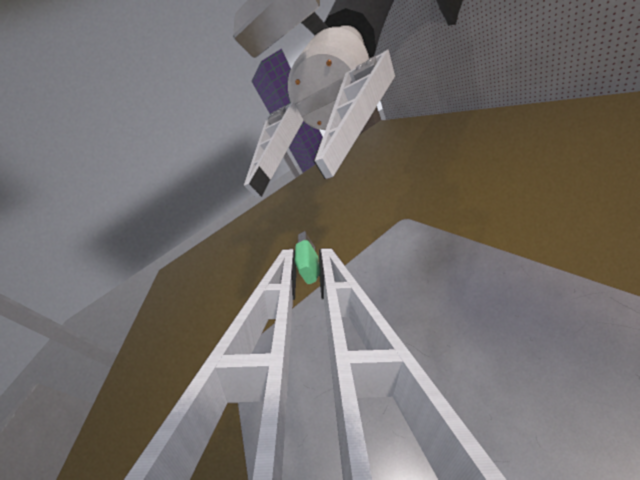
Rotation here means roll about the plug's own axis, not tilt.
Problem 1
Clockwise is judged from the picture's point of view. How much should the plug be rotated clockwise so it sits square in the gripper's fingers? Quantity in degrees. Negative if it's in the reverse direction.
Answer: +28
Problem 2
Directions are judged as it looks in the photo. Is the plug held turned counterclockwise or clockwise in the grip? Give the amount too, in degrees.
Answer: 28 degrees counterclockwise
